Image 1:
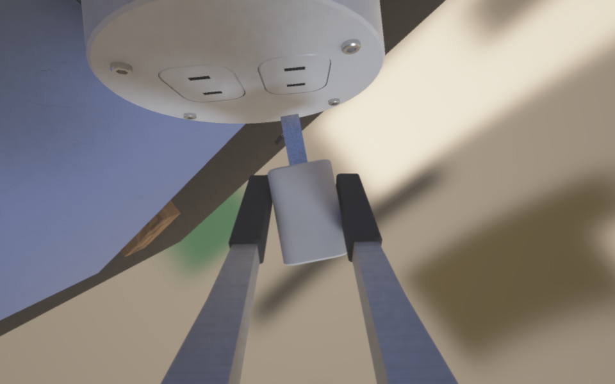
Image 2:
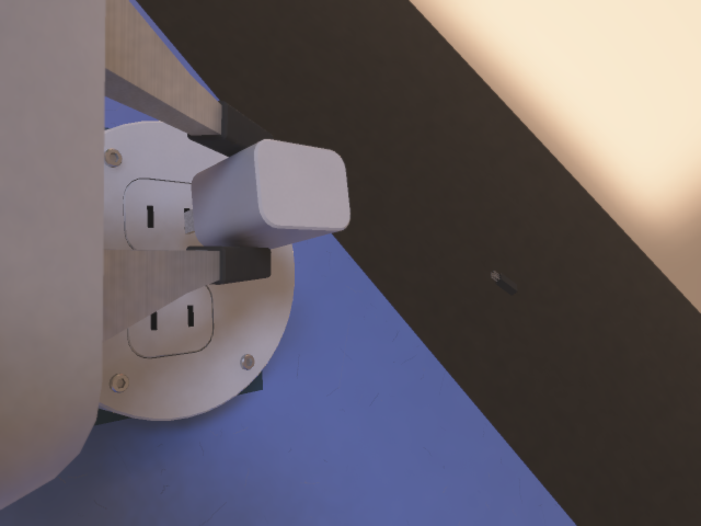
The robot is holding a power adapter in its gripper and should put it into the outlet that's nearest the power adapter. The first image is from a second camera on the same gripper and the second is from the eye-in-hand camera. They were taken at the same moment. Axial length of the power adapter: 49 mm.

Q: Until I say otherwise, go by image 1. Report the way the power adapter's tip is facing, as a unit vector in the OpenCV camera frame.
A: [-0.19, -0.98, 0.06]
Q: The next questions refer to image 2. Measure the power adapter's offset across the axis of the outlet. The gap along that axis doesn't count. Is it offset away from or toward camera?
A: Away
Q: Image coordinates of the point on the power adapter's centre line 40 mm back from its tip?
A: [285, 194]
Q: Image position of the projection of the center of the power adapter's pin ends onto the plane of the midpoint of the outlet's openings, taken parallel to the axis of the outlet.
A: [181, 229]
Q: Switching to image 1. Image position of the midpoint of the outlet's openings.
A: [295, 77]
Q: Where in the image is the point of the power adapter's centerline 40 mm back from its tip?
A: [310, 229]
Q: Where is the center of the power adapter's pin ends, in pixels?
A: [290, 121]
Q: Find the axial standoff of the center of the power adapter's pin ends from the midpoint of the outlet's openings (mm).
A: 14 mm
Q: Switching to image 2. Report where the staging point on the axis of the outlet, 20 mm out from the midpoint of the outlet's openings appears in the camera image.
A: [204, 210]
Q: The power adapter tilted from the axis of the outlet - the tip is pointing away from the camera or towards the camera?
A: Away
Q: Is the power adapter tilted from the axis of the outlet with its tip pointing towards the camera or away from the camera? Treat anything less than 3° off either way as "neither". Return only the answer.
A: neither
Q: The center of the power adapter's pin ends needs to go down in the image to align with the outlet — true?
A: No
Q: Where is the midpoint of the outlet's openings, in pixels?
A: [169, 217]
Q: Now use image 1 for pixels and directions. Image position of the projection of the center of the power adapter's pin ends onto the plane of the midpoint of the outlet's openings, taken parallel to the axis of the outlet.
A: [286, 83]
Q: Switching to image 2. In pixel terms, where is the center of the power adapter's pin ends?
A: [205, 224]
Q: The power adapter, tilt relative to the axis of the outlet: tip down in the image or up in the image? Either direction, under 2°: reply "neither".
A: Down
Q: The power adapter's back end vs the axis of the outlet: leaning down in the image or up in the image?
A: Up
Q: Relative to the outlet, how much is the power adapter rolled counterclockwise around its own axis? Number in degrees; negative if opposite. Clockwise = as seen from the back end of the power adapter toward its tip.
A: 0
